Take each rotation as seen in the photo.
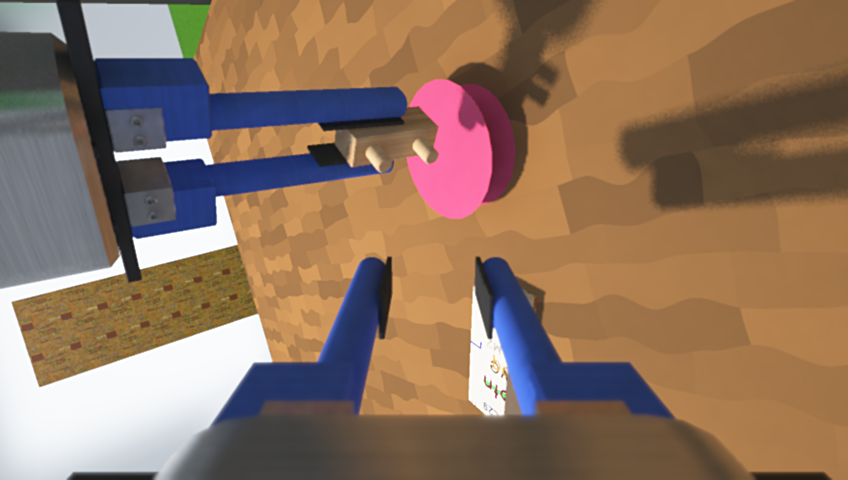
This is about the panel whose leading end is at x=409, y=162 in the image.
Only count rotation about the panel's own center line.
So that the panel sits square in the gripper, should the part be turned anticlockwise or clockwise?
clockwise
